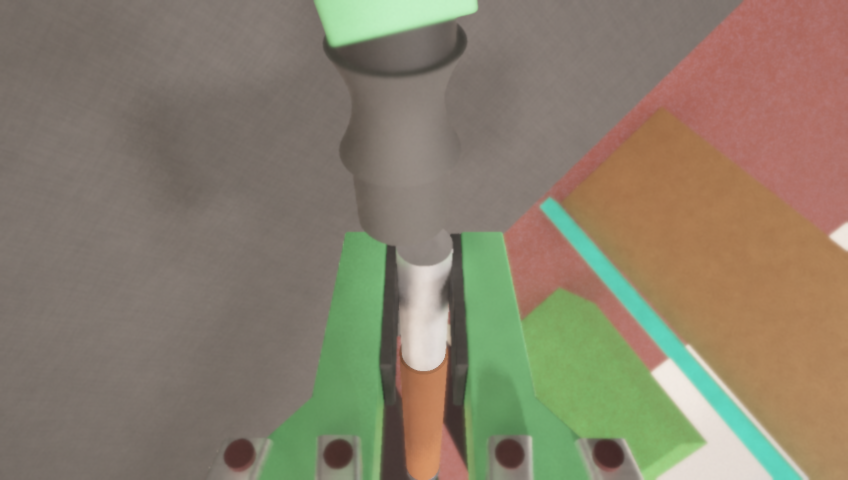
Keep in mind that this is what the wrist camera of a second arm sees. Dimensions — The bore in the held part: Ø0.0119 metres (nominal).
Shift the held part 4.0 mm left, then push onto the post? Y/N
No. That move goes the wrong way. Move the held part 4.0 mm right. Then guide it straight on.

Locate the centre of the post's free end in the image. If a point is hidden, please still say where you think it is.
(424, 244)

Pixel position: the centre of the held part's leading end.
(403, 213)

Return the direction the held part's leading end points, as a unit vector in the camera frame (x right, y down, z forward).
[0.00, 0.67, 0.74]

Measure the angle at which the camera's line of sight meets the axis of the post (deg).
40

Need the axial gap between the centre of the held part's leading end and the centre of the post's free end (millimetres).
9.1

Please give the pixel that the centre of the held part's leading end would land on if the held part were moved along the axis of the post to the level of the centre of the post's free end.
(404, 245)

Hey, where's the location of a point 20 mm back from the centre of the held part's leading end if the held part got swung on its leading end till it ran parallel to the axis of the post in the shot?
(400, 127)
